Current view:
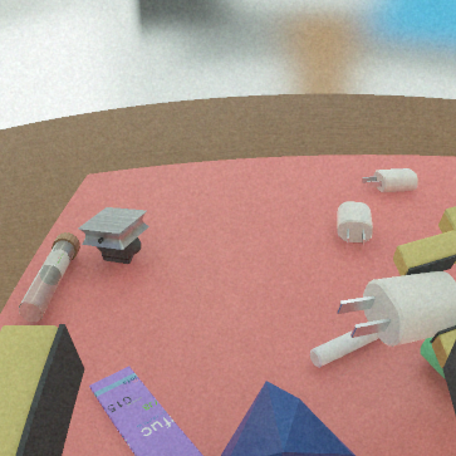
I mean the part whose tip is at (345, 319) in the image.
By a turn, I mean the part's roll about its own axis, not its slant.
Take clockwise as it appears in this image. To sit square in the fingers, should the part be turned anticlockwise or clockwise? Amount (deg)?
clockwise, 15°

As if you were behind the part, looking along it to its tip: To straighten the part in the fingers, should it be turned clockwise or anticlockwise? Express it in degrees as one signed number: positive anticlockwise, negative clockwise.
15
